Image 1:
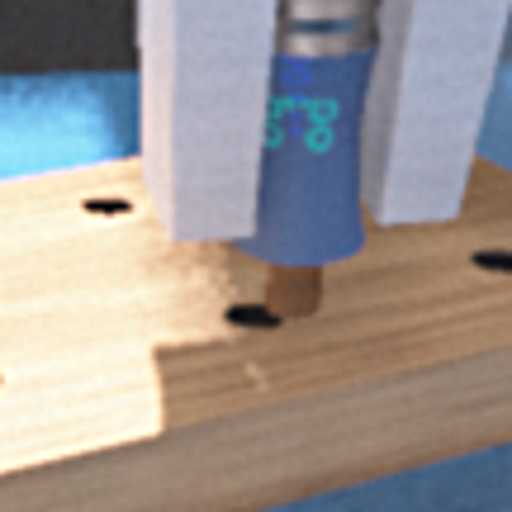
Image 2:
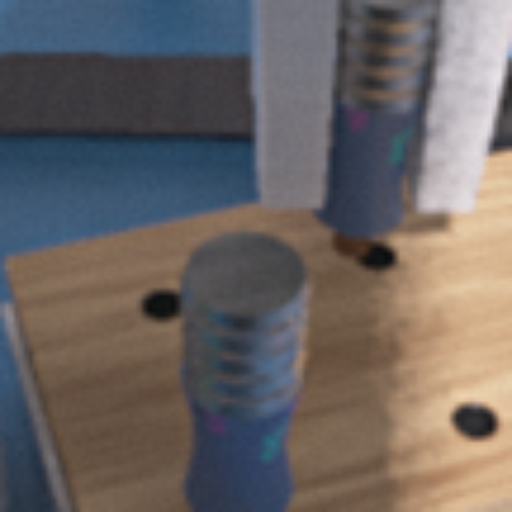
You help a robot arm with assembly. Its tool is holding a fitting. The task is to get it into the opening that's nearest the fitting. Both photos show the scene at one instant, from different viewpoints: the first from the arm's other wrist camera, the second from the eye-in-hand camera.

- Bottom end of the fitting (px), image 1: x=292, y=307
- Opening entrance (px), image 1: x=254, y=316
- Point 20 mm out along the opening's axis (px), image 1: x=272, y=100
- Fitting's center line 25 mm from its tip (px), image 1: x=309, y=30
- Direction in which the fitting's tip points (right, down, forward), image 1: [0.03, 0.87, 0.49]
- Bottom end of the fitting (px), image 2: x=350, y=246
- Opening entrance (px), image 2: x=376, y=256
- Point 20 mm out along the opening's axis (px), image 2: x=393, y=127
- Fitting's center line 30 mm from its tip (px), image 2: x=381, y=43
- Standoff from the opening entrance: 1.0 mm
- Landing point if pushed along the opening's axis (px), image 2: x=350, y=252
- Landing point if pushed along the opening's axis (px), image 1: x=291, y=317
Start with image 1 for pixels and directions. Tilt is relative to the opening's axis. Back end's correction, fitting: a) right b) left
a
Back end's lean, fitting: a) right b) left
b
